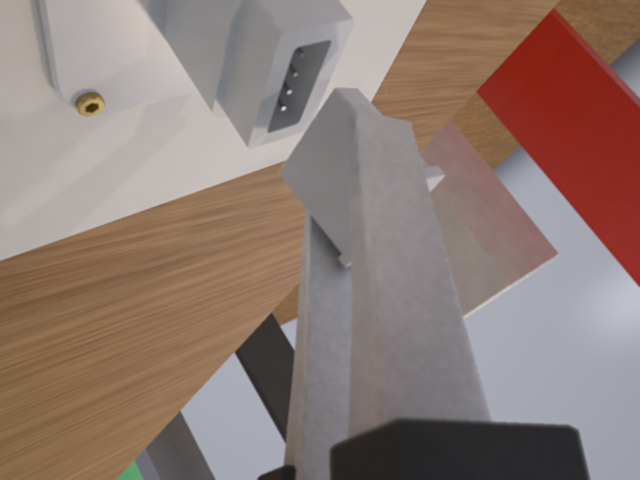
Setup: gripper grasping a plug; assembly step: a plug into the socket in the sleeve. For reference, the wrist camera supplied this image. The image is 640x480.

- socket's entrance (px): [297, 90]
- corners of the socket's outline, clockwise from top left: [294, 47], [333, 38], [299, 123], [266, 134]
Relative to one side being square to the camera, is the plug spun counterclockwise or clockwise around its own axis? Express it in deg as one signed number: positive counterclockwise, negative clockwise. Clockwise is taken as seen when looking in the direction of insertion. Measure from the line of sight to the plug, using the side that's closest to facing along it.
30
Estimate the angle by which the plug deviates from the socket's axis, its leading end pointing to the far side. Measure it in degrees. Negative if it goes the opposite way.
1
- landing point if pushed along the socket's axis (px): [298, 107]
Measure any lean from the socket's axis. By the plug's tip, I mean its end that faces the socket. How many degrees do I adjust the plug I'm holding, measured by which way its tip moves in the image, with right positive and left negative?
5°
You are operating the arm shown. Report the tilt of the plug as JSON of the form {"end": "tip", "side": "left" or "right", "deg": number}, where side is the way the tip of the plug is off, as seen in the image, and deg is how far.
{"end": "tip", "side": "left", "deg": 5}
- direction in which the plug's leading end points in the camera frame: [-0.59, -0.75, 0.31]
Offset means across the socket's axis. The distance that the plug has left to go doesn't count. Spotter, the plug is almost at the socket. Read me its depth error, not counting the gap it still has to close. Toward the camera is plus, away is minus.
-5.2 mm
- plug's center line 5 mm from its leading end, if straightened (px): [331, 153]
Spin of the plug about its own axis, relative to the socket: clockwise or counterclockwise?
clockwise
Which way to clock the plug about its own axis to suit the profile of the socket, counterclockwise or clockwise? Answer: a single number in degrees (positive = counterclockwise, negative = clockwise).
21
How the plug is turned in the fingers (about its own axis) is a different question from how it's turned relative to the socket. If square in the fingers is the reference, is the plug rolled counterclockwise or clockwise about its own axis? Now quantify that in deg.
21° clockwise
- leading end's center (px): [316, 131]
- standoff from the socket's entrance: 5.8 mm
